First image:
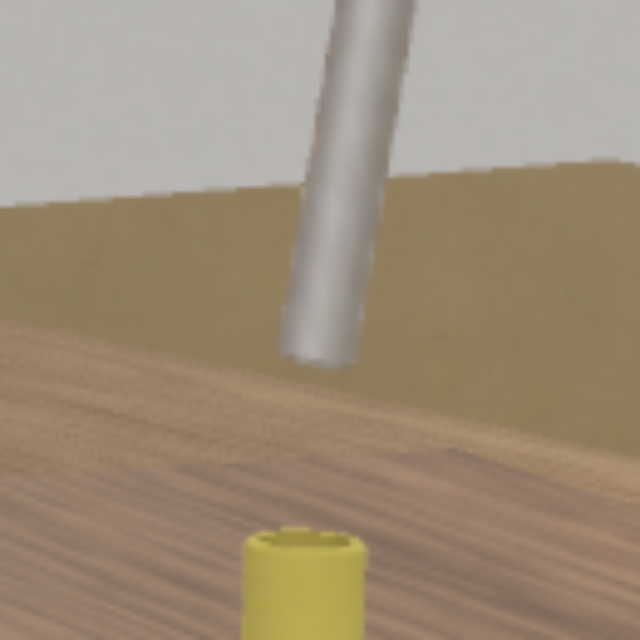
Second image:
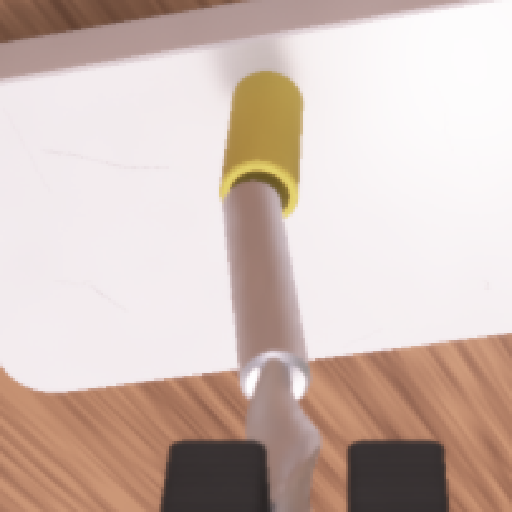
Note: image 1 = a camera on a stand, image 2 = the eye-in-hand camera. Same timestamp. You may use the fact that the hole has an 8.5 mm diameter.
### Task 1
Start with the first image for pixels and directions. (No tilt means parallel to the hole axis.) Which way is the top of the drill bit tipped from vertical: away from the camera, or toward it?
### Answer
away
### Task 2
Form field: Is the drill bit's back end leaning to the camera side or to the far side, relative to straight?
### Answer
The back end leans 5° to the far side.
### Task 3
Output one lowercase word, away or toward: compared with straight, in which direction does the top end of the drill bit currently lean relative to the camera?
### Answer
away
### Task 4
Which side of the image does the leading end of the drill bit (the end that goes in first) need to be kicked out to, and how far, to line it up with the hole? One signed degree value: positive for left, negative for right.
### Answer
-8°
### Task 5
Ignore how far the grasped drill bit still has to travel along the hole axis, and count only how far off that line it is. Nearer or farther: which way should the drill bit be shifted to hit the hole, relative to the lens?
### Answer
Nearer
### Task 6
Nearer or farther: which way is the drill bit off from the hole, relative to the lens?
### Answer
Farther
